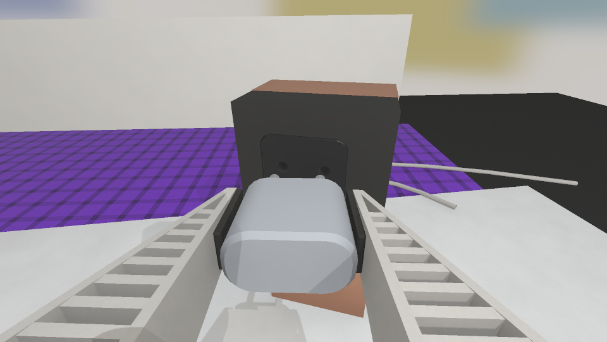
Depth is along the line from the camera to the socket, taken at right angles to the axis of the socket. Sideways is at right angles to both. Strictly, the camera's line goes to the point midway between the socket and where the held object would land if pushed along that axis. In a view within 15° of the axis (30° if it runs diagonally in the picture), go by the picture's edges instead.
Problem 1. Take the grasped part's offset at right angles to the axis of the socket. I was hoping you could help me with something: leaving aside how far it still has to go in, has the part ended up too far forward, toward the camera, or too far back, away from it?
back
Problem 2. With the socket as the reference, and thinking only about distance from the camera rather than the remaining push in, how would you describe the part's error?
Further from the camera than the target
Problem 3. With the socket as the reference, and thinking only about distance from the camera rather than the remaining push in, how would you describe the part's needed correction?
Closer to the camera
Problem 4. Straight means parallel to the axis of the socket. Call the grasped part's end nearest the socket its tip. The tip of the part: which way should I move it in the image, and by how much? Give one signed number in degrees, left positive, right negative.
-9.8°
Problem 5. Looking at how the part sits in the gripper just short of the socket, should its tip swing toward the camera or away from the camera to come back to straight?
Its tip should swing 9.8° toward the camera.
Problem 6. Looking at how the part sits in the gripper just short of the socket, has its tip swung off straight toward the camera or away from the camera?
Its tip has swung 9.8° away from the camera.
